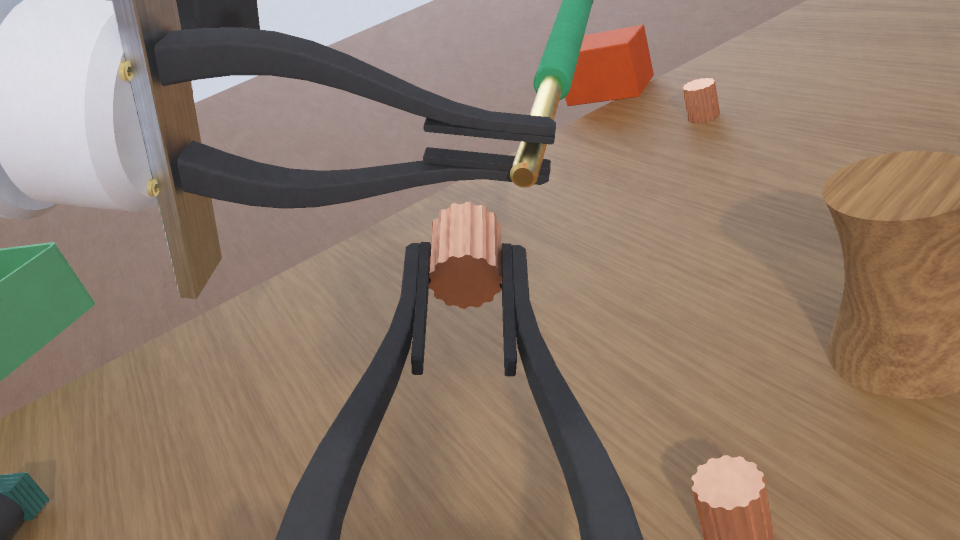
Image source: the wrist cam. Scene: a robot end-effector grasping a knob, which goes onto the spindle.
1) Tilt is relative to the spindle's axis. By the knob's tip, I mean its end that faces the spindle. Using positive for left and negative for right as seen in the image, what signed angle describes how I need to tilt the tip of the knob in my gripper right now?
-13°
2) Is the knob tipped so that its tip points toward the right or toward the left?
Its tip points toward the left.
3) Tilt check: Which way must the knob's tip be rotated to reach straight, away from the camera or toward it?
The tip must be rotated 3° away from the camera.
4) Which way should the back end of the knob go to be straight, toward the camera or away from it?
Toward the camera, by 3°.
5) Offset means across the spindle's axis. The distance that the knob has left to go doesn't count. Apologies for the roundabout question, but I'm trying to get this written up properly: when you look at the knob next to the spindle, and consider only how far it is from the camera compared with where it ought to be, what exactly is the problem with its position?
It's too far from the camera
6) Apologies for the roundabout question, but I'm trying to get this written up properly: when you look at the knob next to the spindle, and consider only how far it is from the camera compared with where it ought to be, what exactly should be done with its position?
Move it closer to the camera
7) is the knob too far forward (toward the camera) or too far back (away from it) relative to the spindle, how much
too far back, 5 mm
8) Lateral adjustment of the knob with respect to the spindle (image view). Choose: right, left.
Right
